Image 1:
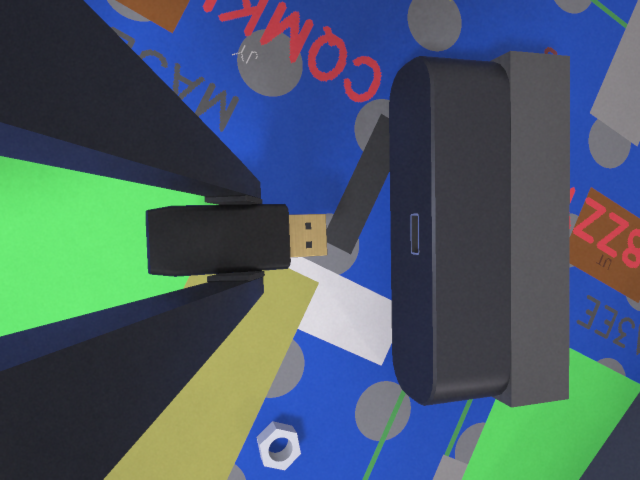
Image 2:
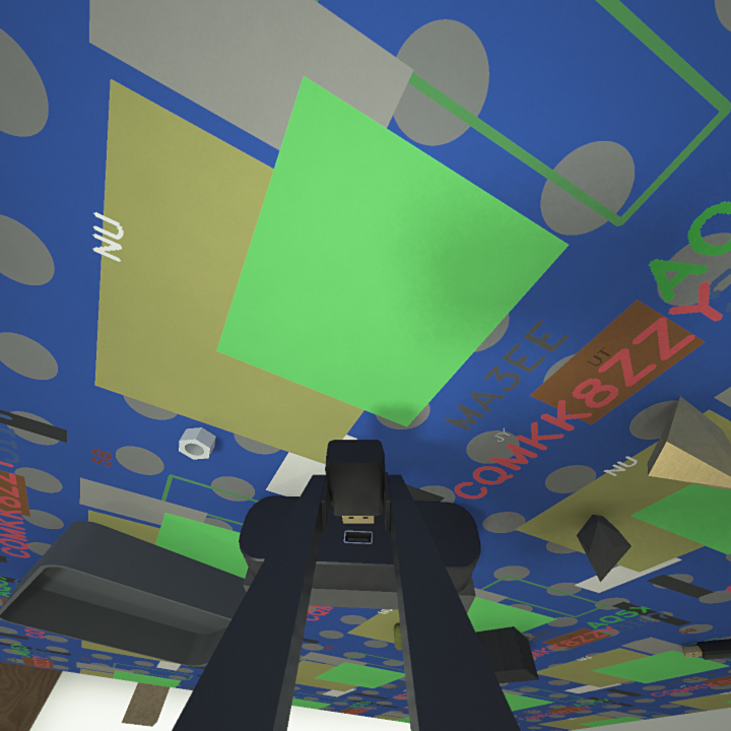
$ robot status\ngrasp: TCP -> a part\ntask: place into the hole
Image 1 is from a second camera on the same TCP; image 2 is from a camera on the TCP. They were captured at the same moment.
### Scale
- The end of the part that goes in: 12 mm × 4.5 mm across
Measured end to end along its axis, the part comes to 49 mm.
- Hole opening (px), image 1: (414, 234)
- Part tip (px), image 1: (323, 234)
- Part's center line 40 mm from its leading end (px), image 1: (183, 240)
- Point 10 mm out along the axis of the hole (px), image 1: (386, 235)
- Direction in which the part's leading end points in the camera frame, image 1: [0.91, -0.04, 0.40]
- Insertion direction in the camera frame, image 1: [0.96, -0.03, 0.29]
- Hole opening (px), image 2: (358, 537)
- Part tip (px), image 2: (358, 517)
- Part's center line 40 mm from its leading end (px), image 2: (355, 465)
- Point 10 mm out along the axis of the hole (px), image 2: (358, 526)
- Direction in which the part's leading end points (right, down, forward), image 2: [0.01, 0.72, 0.69]
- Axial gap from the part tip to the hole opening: 33.8 mm
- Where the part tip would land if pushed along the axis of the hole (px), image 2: (359, 557)
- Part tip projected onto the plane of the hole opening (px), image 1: (428, 231)
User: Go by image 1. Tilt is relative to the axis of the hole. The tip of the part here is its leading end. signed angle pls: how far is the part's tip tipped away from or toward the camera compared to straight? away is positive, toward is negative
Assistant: +7°
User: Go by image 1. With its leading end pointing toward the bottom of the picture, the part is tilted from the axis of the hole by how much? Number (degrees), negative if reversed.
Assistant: -1
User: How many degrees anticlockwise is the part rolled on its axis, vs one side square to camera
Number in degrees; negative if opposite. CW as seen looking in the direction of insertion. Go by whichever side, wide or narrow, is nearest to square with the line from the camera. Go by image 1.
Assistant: 0
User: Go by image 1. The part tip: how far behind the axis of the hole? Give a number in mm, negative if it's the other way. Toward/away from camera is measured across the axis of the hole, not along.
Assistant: -8.9
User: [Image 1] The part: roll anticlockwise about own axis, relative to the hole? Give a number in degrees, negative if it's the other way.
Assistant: 2
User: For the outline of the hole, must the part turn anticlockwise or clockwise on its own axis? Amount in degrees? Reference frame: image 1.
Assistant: Clockwise, 2 degrees
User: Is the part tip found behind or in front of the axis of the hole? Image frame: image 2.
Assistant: In front
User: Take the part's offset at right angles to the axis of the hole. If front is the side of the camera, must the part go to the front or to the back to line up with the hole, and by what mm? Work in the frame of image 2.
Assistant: To the back, 8.9 mm.
